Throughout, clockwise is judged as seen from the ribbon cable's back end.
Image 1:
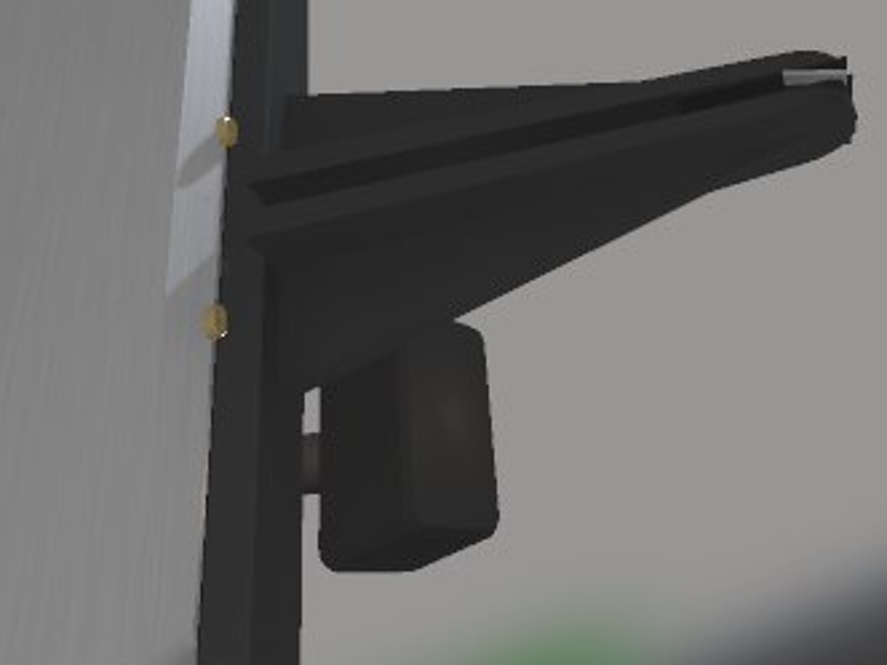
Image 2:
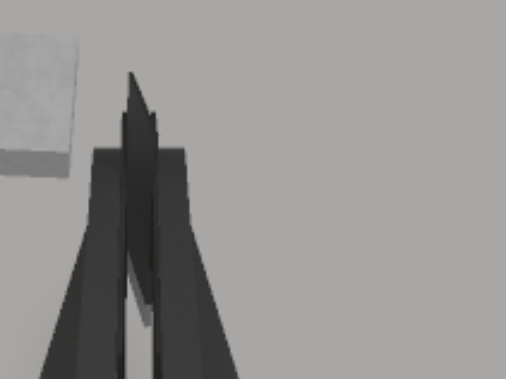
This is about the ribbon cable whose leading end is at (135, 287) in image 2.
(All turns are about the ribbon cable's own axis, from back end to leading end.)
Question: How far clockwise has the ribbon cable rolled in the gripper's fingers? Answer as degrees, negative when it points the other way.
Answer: -17

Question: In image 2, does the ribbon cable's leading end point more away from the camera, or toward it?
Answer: Away

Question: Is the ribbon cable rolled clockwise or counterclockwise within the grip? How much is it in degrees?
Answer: Counterclockwise, 17 deg
